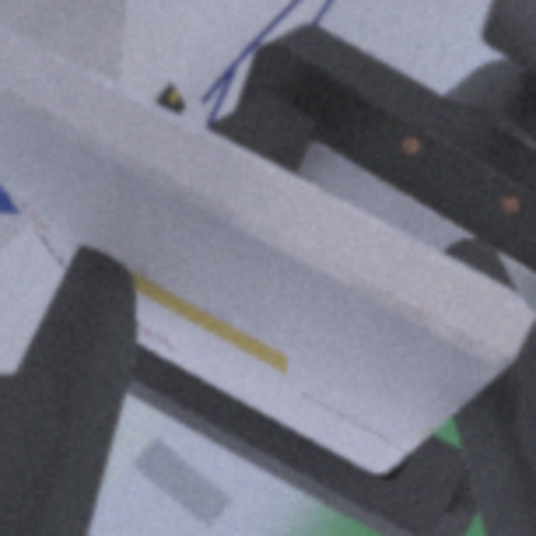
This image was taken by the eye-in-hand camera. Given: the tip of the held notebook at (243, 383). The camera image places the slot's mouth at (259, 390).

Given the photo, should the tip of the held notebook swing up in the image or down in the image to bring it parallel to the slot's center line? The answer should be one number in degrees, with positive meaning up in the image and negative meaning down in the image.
0

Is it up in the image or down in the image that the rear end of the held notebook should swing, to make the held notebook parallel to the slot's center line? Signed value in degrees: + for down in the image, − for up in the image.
0

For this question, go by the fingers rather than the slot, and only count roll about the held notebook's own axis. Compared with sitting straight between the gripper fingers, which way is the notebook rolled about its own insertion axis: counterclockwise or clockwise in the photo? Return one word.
clockwise

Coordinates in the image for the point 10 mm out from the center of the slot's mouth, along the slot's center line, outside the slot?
(258, 381)

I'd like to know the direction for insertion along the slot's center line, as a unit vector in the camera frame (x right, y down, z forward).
[0.00, 0.25, 0.97]

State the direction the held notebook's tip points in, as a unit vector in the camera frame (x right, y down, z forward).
[0.00, 0.25, 0.97]

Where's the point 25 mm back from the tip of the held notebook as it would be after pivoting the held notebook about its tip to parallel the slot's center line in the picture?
(238, 359)

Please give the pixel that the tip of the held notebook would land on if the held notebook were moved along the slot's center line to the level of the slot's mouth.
(245, 388)

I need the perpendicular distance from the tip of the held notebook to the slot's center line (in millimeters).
2.9
